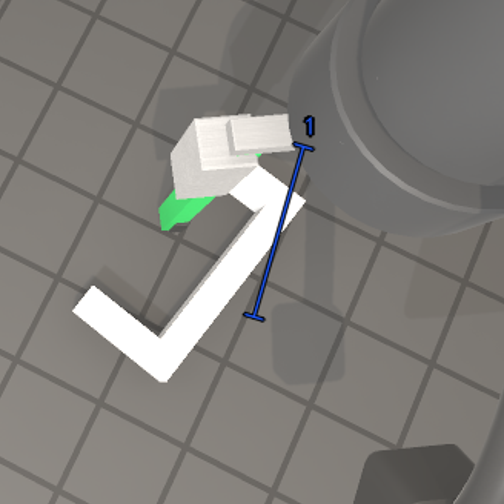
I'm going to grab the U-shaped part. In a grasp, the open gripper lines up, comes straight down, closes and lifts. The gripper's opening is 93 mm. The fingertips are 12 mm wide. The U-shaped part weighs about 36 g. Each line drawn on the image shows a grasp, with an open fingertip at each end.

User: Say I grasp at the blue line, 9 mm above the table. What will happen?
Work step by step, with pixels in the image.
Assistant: Open fingertips: [253, 316] and [303, 146]
Way in: clear.
The fingers overlap it by 5 mm from their tips.
They meet a corner or a slope.
That's too steep for friction to hold.
Answer: It slips out as the fingers close.
